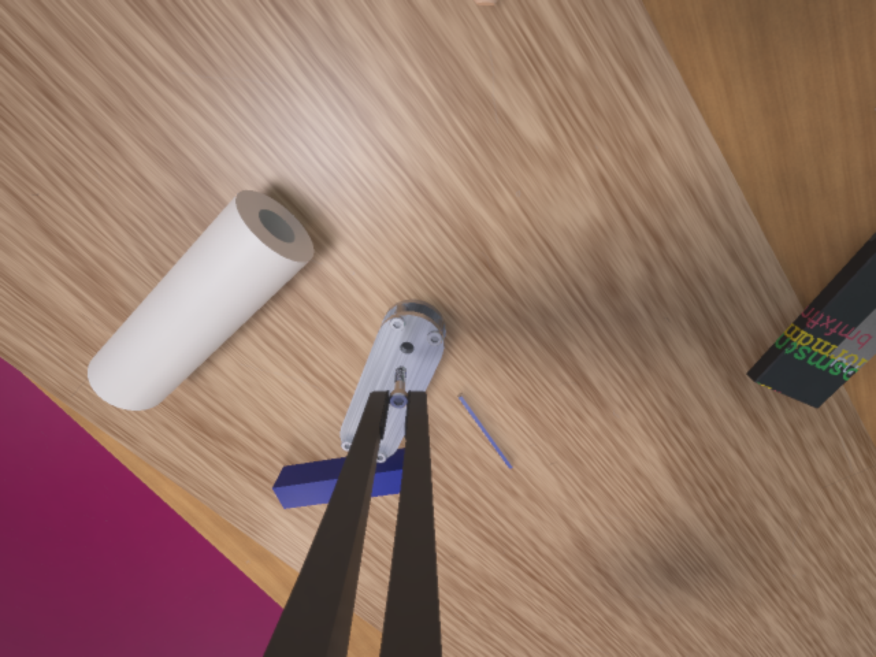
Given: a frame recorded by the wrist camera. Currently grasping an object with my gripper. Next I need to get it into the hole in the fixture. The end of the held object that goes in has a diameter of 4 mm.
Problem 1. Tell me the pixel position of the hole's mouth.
(407, 347)

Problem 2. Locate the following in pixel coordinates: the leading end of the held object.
(401, 370)

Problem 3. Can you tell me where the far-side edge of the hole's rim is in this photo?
(405, 353)

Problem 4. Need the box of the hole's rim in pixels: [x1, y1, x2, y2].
[400, 341, 414, 354]

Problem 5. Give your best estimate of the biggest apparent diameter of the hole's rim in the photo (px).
14 px

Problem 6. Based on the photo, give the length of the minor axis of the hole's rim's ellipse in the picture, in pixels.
12 px

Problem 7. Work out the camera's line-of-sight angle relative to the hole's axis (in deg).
31°

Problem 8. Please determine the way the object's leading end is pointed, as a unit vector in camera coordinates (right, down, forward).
[-0.03, -0.46, 0.89]

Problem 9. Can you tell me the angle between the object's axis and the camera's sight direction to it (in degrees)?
33°

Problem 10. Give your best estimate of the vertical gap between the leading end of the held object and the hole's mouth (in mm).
11.9 mm

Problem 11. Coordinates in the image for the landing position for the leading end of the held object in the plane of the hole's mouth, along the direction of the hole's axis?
(405, 353)

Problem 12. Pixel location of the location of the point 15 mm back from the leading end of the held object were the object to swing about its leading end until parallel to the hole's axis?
(394, 395)

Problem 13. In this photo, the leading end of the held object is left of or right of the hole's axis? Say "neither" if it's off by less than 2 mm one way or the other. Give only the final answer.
neither

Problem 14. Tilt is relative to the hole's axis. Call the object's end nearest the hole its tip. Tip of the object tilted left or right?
Left

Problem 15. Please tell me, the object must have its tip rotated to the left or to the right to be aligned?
To the right.

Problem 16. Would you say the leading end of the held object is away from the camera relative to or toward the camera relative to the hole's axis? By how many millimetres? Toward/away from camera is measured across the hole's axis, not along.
away, 2.4 mm

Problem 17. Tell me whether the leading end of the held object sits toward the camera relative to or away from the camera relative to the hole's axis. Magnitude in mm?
away, 2.4 mm
